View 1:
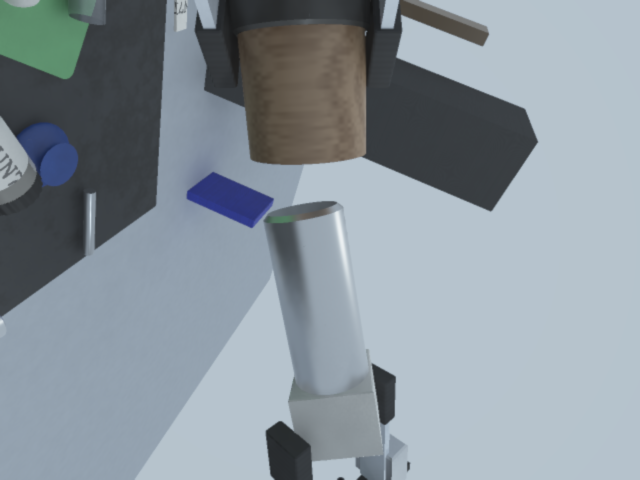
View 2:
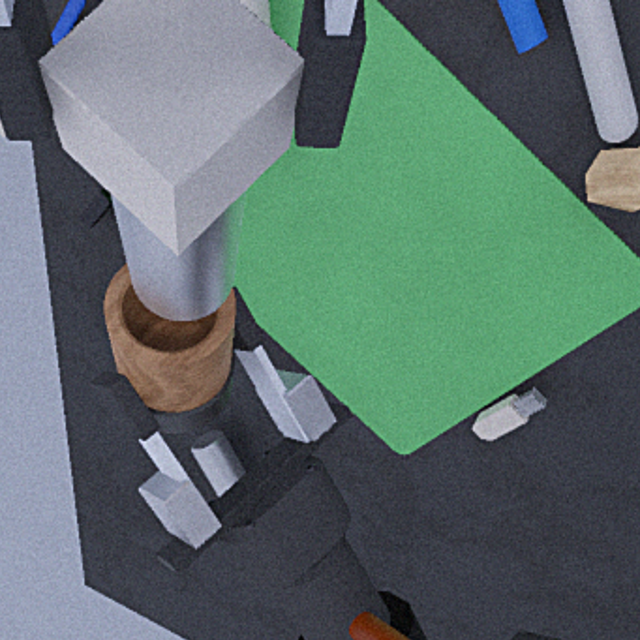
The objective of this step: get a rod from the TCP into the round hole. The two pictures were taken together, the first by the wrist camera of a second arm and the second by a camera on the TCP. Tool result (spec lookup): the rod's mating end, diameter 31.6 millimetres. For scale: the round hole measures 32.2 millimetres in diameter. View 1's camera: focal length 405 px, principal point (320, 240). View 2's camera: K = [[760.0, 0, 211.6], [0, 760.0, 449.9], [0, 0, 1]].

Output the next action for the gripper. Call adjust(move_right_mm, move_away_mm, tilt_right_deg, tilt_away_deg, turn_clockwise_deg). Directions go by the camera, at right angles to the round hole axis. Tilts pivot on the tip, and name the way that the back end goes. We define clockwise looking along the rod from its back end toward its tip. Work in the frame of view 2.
adjust(-4.6, 0.4, 0, 11, 0)
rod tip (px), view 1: (302, 208)
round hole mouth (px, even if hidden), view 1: (308, 154)
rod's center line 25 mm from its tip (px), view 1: (313, 269)
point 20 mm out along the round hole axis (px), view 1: (310, 205)
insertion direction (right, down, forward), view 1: [-0.04, -0.93, -0.35]
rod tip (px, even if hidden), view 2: (182, 273)
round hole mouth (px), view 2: (170, 305)
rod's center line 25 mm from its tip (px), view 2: (181, 239)
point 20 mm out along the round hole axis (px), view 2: (167, 273)
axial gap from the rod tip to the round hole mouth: 20.2 mm
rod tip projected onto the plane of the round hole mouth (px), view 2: (184, 306)
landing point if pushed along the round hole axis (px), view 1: (299, 155)
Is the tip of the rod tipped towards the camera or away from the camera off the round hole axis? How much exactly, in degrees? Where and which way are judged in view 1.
8° away
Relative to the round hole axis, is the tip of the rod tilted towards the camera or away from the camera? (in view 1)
away
